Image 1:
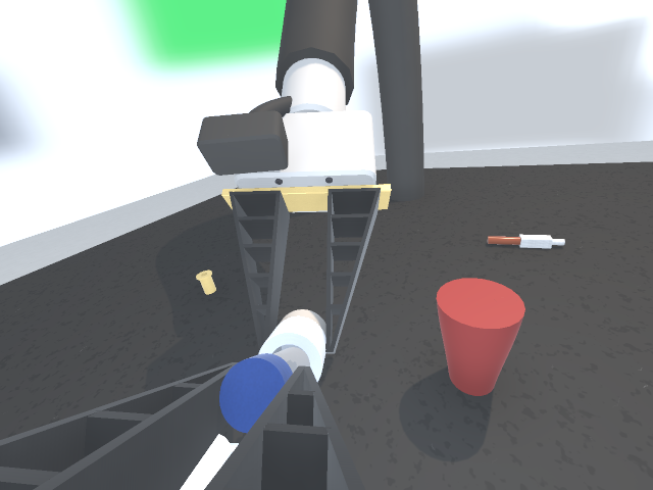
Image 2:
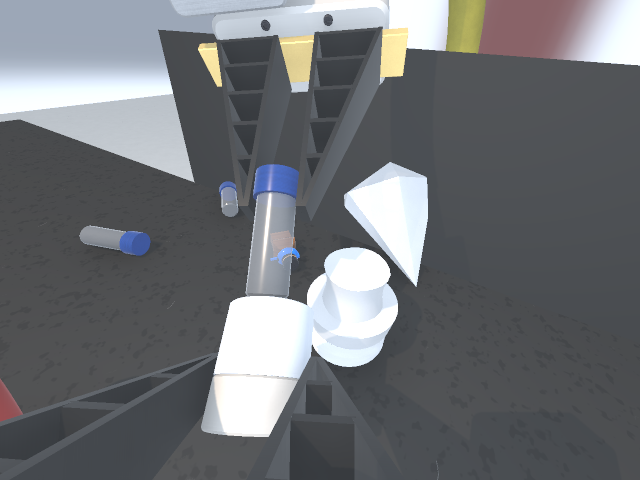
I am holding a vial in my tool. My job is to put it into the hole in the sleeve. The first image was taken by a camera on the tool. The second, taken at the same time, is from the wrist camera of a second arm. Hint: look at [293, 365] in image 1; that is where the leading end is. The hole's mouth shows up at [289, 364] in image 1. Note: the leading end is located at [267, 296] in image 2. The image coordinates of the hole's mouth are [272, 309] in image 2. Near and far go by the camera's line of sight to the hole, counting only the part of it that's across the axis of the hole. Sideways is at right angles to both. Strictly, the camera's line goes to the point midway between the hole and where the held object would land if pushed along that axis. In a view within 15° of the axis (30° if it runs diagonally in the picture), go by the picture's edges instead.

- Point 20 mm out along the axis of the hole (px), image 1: [279, 387]
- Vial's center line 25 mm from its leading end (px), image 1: [278, 376]
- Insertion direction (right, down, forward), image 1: [0.05, -0.04, 1.00]
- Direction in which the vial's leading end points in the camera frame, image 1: [0.08, 0.27, 0.96]
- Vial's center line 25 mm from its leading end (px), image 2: [273, 235]
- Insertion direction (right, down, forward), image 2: [-0.05, 0.85, -0.52]
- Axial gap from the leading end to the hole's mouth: 4.4 mm
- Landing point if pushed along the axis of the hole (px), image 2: [265, 308]
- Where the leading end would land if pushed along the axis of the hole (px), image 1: [294, 361]

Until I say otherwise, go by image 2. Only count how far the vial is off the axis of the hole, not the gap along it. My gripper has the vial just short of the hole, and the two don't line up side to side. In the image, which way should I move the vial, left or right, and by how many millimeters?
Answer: Right, 3.0 mm

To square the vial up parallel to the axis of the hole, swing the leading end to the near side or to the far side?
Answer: Near side

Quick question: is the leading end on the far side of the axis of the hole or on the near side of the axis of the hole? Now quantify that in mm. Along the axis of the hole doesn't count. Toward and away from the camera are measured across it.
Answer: Near side, 0.7 mm
